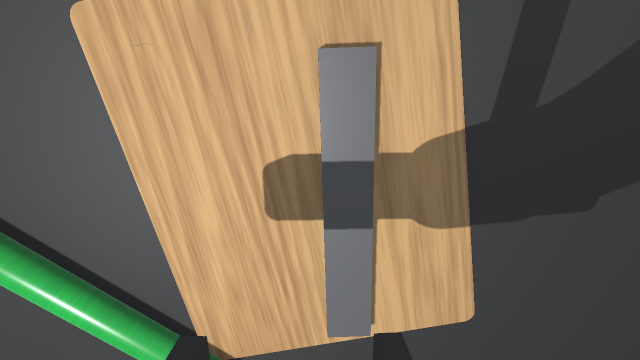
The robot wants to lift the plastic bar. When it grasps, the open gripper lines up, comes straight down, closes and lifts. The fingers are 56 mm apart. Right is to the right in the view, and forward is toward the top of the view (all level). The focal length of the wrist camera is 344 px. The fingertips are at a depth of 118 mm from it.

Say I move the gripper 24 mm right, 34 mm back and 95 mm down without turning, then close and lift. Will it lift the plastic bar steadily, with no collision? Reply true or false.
false

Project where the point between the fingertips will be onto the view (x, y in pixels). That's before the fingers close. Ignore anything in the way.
(341, 270)

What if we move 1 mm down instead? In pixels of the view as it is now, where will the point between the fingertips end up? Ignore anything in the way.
(291, 347)

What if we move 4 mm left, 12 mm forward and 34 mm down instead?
(286, 265)

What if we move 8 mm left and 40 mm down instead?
(279, 280)

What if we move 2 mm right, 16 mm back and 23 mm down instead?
(300, 336)

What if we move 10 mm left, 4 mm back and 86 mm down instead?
(283, 237)

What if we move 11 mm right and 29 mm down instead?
(322, 294)
